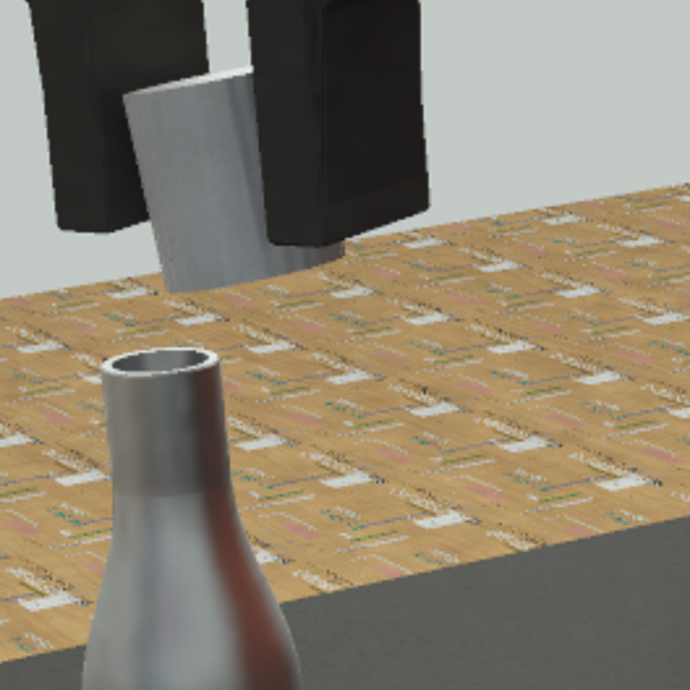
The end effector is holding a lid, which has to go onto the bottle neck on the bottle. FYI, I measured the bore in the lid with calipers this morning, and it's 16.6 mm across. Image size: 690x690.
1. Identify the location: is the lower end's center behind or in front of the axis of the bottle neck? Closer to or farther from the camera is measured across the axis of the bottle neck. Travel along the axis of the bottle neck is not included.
In front
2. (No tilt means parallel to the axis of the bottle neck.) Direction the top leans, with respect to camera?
Away from the camera.
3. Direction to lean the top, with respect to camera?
Toward the camera.
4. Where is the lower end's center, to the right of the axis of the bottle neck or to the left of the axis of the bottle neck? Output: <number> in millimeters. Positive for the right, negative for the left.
12.7
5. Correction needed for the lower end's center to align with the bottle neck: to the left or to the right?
Left
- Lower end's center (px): [256, 272]
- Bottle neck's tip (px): [159, 361]
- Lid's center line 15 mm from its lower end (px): [229, 150]
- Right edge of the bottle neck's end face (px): [219, 356]
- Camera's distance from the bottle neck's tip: 51.7 cm
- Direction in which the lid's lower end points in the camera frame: [0.19, 0.96, 0.21]
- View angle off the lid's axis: 85 degrees
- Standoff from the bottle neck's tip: 11.9 mm
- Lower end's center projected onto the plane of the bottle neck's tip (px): [265, 369]
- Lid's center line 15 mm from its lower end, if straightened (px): [245, 149]
